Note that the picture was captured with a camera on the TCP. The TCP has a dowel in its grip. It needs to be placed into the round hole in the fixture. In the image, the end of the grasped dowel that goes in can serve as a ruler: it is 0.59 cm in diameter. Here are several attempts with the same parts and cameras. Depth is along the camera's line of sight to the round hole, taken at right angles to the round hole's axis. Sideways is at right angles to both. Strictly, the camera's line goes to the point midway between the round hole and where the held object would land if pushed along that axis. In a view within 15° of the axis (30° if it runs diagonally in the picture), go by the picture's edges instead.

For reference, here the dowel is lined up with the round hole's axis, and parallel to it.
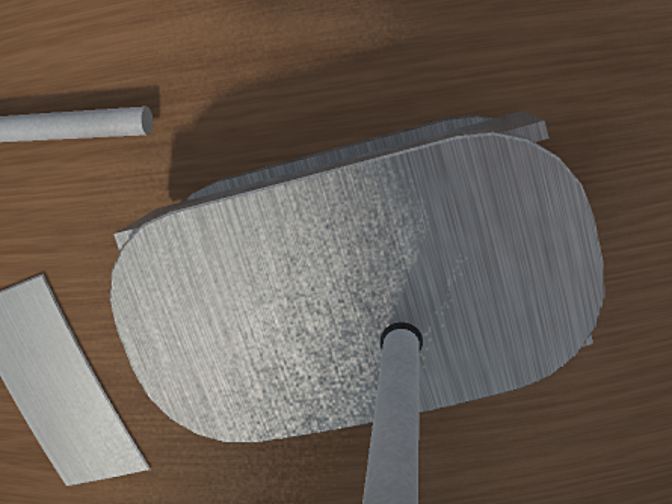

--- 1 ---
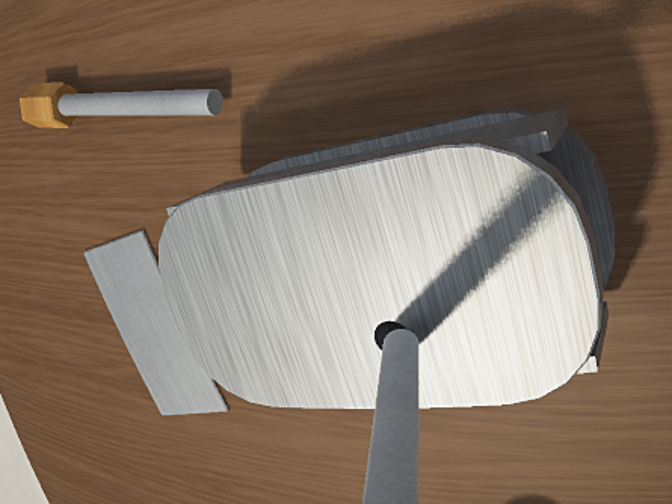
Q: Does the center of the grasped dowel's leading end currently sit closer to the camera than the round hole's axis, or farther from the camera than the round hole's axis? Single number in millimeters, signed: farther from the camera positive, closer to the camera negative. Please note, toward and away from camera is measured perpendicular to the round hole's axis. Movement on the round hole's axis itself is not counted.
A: -2.1

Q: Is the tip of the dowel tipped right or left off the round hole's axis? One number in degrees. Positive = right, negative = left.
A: -14

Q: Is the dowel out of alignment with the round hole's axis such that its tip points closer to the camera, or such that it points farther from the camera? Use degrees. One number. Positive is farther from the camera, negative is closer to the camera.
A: +16

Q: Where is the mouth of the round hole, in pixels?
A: (393, 339)

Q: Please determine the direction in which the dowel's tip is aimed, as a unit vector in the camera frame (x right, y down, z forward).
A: [0.05, -0.11, 0.99]

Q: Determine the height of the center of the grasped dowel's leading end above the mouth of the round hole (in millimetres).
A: 2.6 mm

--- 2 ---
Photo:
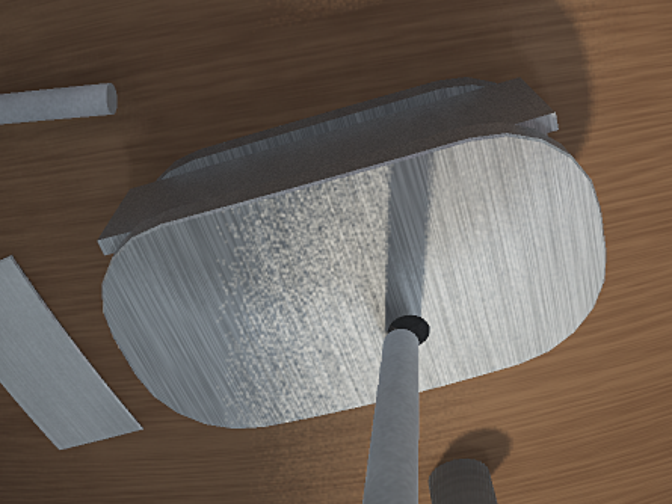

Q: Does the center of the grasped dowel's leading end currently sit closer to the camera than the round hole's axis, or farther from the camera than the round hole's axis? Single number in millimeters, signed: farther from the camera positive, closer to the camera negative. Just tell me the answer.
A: +0.2

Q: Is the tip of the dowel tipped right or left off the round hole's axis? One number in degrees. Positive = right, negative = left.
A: +5

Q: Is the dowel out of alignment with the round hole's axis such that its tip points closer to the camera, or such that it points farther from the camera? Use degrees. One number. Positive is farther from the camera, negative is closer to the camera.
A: +14

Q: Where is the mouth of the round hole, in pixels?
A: (408, 331)

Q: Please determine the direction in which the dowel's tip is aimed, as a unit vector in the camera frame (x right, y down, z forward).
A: [0.05, -0.11, 0.99]

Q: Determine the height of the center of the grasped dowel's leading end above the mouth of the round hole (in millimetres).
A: 2.8 mm

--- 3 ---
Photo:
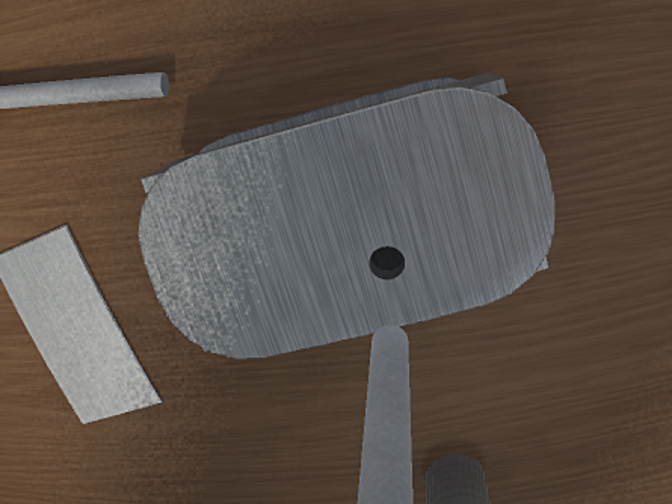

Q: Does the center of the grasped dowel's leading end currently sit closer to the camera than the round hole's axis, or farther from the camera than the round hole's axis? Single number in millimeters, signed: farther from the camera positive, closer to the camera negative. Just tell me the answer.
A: +4.3

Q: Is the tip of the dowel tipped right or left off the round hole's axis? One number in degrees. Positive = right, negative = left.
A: 0

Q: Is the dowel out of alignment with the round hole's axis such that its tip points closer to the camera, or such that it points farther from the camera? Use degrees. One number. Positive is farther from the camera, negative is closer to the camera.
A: +1

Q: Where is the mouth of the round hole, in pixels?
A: (387, 263)

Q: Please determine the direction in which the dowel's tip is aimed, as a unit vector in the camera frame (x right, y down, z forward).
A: [0.02, -0.13, 0.99]

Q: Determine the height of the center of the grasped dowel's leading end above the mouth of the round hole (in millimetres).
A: 25.8 mm

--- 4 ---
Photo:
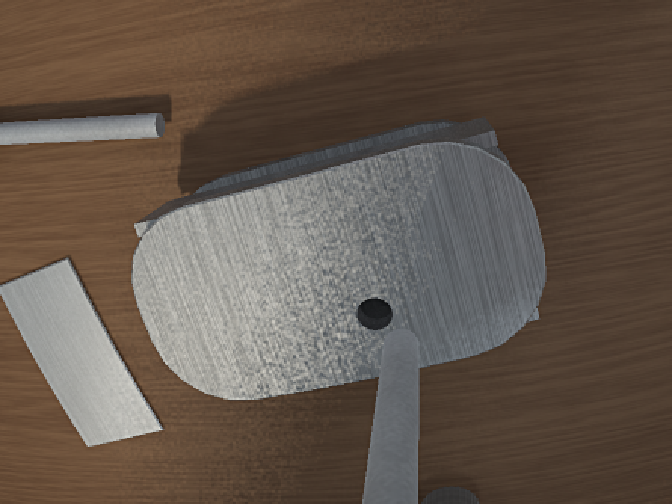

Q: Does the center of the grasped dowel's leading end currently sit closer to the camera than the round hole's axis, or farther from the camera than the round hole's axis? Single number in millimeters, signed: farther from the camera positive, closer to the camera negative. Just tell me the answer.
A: -5.5

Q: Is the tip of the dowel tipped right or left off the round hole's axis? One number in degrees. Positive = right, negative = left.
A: 0

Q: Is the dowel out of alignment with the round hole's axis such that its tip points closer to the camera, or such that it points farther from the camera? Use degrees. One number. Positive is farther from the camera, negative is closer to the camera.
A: +2

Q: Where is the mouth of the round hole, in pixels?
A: (374, 314)

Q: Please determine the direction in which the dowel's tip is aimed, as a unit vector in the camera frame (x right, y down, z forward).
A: [0.05, -0.11, 0.99]

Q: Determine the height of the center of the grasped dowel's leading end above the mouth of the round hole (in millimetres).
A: 22.4 mm

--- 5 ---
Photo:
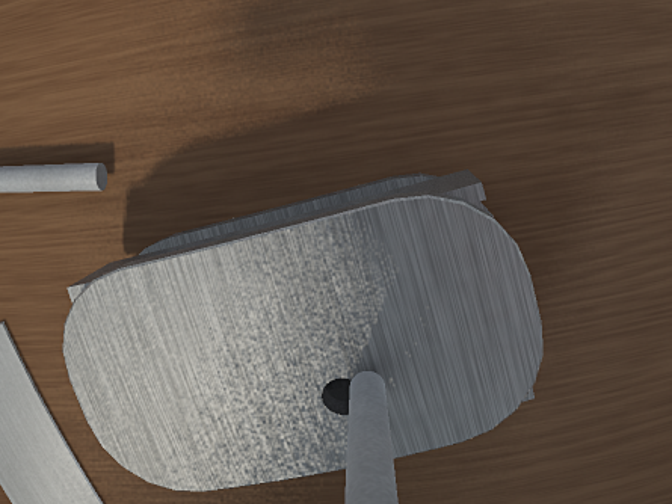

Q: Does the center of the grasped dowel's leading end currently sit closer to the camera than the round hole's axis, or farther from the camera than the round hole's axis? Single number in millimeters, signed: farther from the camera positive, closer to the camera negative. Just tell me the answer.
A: -2.6

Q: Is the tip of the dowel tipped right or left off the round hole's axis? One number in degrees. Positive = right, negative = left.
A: -2

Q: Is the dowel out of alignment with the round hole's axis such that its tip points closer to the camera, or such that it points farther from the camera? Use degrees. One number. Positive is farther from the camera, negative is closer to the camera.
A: +5

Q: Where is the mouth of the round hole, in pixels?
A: (342, 396)

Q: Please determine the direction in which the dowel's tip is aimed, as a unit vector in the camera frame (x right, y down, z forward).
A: [-0.04, 0.04, 1.00]

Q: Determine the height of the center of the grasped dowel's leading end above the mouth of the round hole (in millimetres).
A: 0.4 mm

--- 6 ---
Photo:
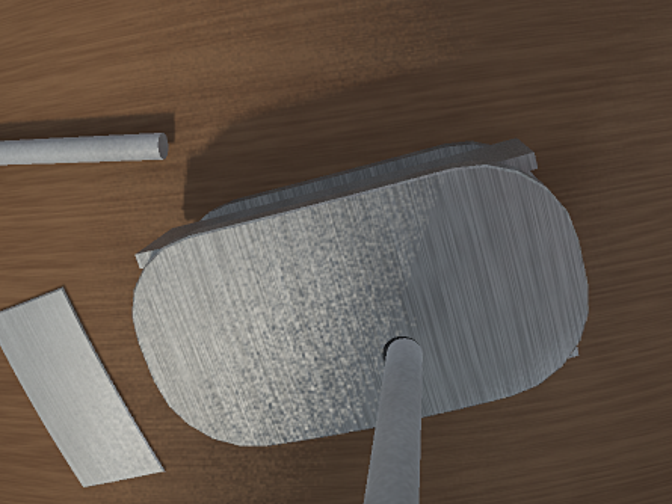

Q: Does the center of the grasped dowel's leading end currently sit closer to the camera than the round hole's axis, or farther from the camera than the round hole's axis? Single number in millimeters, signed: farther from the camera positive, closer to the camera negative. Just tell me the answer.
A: -4.7

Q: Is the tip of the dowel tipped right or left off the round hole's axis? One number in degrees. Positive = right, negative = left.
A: +1

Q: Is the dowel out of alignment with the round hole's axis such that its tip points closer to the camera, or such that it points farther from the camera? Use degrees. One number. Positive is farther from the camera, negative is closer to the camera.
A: +2

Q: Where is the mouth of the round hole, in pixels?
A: (402, 353)

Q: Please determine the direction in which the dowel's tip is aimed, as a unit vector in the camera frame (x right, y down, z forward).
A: [0.06, -0.07, 1.00]

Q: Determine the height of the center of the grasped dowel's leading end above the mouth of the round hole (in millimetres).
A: 9.7 mm

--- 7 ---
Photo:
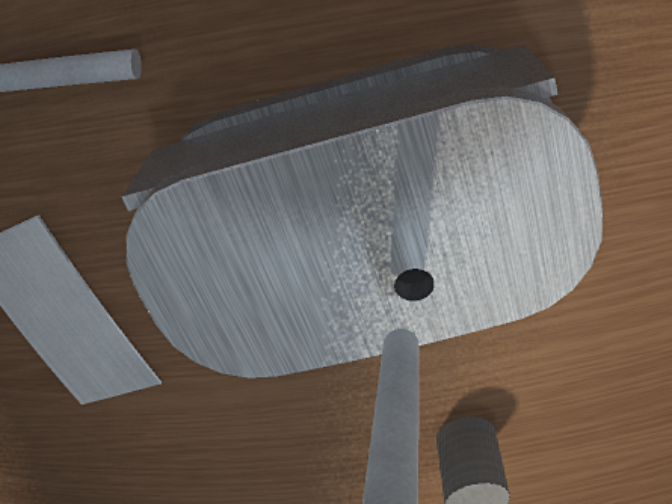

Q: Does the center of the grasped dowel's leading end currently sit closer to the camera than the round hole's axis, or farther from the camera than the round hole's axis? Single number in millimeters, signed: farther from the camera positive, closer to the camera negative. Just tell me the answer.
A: +3.0

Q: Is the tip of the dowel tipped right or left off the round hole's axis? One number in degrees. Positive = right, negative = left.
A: +3

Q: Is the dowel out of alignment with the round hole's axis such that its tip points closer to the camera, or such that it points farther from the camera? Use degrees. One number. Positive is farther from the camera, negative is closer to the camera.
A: +17

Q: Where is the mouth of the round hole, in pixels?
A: (414, 285)

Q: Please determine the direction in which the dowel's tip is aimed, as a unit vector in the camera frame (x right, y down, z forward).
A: [0.05, -0.11, 0.99]

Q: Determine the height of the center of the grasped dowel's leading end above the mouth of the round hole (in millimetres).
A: 12.1 mm
